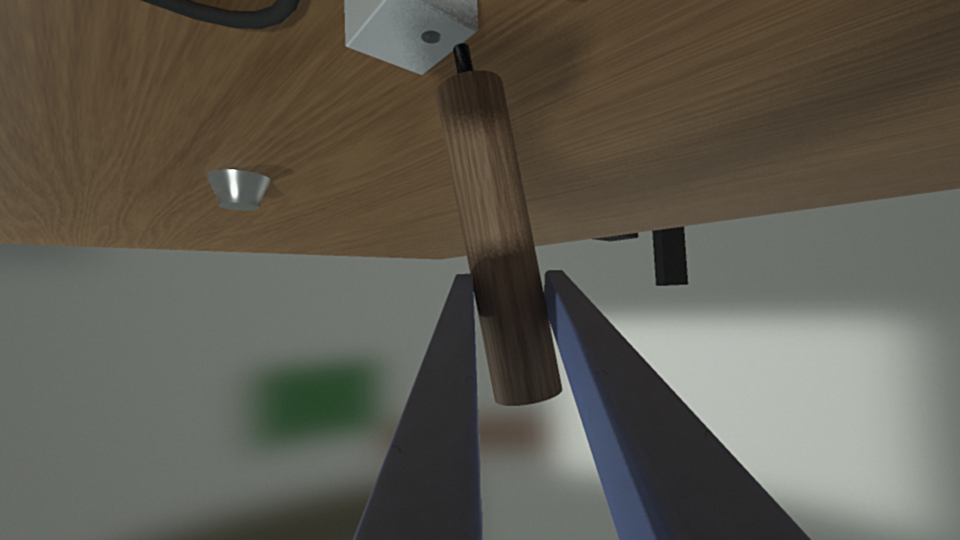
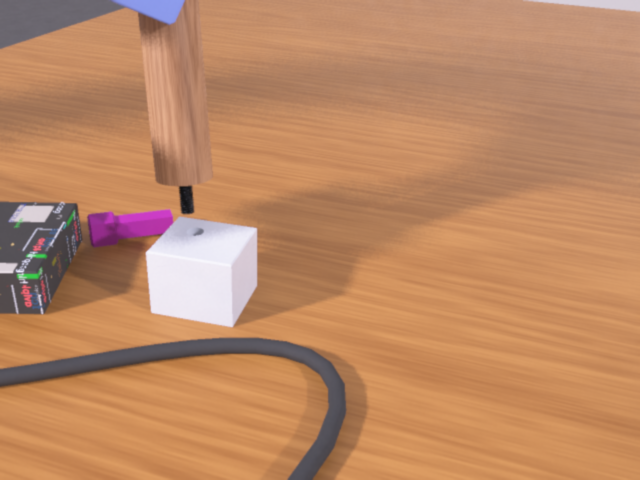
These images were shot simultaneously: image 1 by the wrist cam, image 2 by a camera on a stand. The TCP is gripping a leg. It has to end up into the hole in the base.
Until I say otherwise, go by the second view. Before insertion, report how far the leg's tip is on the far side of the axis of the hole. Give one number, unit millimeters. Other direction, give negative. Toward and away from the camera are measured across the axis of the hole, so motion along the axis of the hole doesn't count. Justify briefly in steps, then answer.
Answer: The second view: tip at (187, 212), hole at (195, 231)
The first view: tip at (460, 47), hole at (431, 37)
Let g be the gap along the axis, d the offset away from the second view's camera, and s the offset to the right in the second view
s ≈ -2.7 mm
In the second view it looks 8.3 mm out along the axis: 0.88 g + 0.48 d = 8.3
In the first view it looks 10.1 mm across the axis (right is positive): 0.98 d - 0.2 s = 10.1
Solving: g = 4.1 mm, d = 9.8 mm
Final answer: 9.8
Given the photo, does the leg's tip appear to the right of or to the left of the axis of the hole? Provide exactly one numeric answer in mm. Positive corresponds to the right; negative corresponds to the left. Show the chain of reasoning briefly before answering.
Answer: Tip at (187, 212), hole at (195, 231)
Gap along the axis ≈ 4.1 mm
Pushed straight in, it lands at (188, 221)
Its miss has a component of 6.6 px to the left
Scale that way ≈ 2.4 px/mm
Offset = 6.6 / 2.4 = 2.8 mm
Final answer: -2.8
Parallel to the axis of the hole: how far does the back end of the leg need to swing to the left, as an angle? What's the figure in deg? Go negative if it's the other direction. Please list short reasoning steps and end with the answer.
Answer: Tip at (187, 212)
50 mm back along its center line: (176, 94)
If it were straight, that would be at (181, 98)
The difference has a component of 4.9 px to the left
At about 2.58 px/mm, that's 4.9 / 2.58 = 1.9 mm
Its back end leans asin(1.9 / 50) = 2° that way, so its tip points to the right
Final answer: -2
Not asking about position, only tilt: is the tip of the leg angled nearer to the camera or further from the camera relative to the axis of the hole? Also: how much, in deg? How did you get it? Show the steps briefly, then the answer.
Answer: If it were straight, the leg would be seen about 63° from end-on
It's seen about 71° from end-on
Its back end leans 71 - 63 = 8° further from the camera, so its tip points nearer to the camera
Final answer: nearer, 8 degrees
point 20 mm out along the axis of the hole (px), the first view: (433, 92)
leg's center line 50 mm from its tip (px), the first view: (487, 186)
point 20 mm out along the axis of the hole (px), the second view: (193, 188)
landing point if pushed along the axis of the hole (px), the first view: (460, 36)
